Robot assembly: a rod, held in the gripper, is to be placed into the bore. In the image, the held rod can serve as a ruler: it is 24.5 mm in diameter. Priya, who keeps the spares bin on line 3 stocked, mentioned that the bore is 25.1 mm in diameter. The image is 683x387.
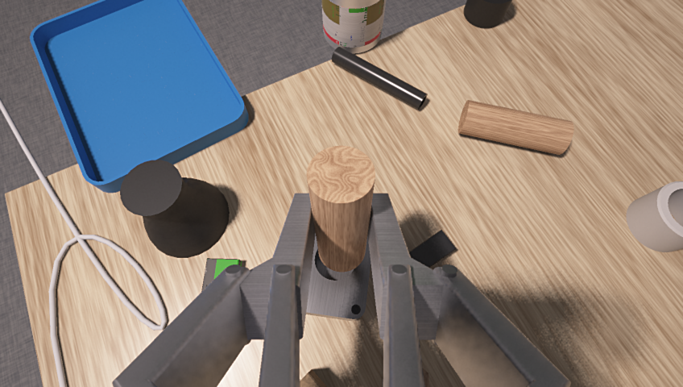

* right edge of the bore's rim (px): [356, 259]

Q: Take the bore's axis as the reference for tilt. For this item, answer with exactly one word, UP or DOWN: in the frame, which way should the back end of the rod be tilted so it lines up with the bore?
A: DOWN

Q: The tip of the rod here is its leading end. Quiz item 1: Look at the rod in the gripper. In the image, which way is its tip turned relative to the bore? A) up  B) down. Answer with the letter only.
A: B
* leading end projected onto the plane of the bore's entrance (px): [341, 262]
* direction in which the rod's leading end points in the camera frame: [0.01, 0.50, 0.86]

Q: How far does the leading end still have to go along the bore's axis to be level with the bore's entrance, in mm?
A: Hard to tell when looking along the axis: roughly 29 to 53 mm. A side view would help.
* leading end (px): [341, 249]
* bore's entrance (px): [335, 259]
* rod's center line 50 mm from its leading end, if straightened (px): [342, 220]
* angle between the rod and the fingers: 56.4°

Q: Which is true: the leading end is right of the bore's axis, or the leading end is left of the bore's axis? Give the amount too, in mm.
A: right, 3.9 mm

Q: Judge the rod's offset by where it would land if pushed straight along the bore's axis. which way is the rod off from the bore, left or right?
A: right
